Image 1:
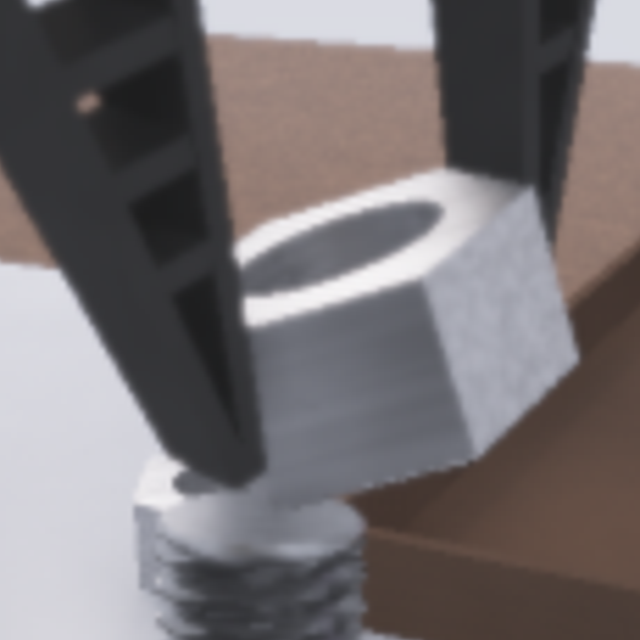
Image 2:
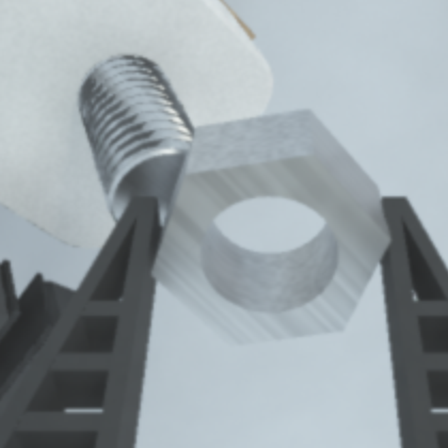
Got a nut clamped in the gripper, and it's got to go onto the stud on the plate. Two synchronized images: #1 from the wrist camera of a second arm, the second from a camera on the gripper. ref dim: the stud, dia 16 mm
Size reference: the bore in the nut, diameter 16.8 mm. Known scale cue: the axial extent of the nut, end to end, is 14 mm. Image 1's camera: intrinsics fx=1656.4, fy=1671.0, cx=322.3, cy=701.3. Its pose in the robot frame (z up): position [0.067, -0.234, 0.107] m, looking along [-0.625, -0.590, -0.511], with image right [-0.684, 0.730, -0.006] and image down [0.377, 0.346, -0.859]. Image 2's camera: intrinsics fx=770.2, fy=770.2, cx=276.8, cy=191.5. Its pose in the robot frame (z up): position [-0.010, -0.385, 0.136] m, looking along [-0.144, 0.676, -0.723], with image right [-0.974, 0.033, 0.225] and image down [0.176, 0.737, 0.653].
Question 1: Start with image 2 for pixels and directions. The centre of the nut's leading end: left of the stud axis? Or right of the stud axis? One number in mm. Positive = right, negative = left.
12.6

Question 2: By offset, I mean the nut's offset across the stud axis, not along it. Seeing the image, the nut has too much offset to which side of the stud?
The right

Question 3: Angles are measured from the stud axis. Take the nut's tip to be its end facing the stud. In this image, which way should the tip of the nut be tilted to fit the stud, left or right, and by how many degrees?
Left, 16.0 degrees

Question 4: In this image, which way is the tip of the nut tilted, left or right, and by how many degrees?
Right, 16.0 degrees

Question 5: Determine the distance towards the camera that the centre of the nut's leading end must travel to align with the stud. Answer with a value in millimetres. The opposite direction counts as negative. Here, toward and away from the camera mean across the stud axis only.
4.2

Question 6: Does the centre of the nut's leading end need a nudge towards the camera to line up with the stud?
Yes

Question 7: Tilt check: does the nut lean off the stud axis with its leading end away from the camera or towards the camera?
Away
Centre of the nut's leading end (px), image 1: (391, 416)
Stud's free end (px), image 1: (260, 516)
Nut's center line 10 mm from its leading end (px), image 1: (350, 293)
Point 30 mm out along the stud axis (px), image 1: (261, 75)
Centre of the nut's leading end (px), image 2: (270, 201)
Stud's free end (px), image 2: (165, 198)
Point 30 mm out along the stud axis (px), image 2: (229, 356)
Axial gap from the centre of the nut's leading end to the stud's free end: 5.5 mm
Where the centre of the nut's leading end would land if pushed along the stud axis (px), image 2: (257, 179)
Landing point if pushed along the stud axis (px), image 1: (388, 485)

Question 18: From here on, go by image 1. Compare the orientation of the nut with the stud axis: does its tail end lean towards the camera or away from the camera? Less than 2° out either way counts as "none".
Towards

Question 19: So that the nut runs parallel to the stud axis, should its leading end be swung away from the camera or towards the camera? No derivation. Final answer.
Towards

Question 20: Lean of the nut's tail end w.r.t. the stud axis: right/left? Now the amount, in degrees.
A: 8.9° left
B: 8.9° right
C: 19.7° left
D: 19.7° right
C
